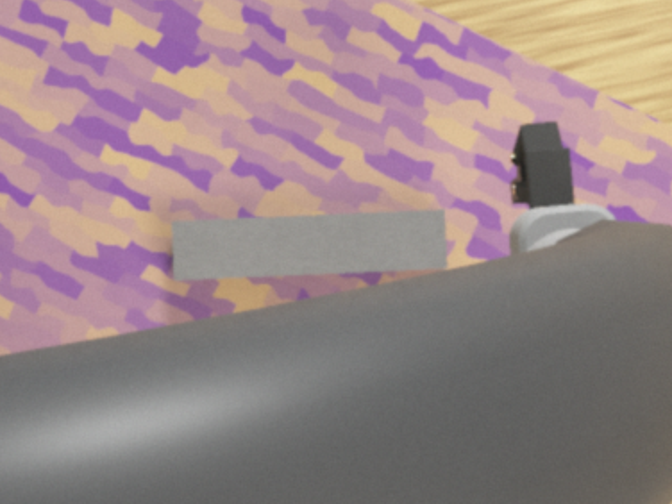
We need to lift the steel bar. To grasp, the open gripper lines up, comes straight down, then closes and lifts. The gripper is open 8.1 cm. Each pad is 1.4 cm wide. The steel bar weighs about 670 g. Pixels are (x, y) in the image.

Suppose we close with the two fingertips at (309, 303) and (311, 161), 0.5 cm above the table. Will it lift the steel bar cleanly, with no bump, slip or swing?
Yes.
